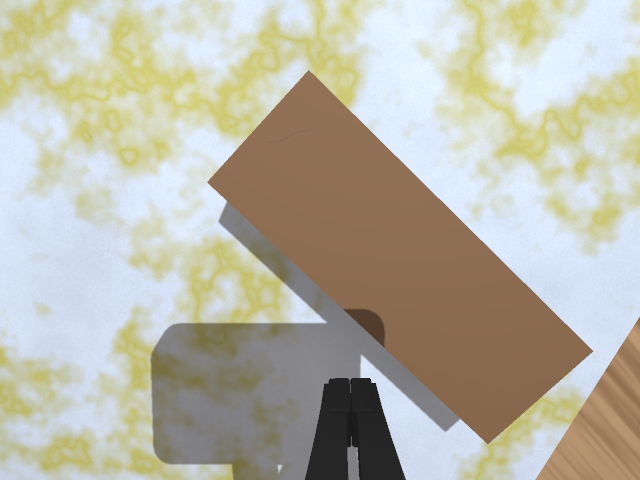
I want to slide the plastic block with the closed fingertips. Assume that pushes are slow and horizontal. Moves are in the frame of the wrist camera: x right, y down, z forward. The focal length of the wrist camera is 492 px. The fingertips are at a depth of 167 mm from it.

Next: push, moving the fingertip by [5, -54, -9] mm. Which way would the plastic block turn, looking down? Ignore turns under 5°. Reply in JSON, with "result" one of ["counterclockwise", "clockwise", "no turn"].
{"result": "clockwise"}

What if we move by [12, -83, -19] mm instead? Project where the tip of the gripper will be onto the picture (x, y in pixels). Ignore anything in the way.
[393, 141]

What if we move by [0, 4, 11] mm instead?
[348, 396]

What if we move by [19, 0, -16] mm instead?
[414, 412]

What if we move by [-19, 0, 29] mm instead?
[298, 372]

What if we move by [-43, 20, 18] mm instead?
[233, 432]

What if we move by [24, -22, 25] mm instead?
[407, 318]

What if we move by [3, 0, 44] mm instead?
[351, 363]
